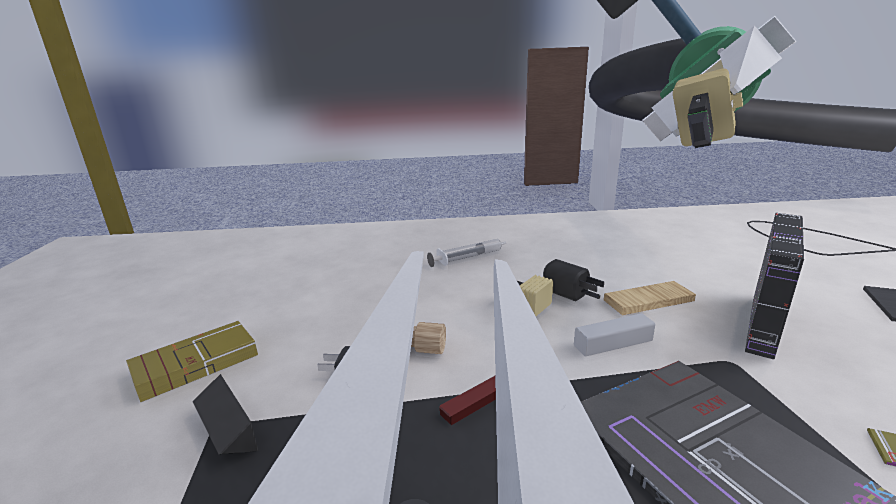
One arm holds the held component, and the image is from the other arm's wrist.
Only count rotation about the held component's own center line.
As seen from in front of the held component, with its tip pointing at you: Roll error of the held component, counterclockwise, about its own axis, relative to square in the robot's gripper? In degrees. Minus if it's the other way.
-27

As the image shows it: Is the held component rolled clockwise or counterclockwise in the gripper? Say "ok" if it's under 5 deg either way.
clockwise

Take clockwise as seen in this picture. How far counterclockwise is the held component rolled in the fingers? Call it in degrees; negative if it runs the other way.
-27

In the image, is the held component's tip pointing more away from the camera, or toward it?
toward
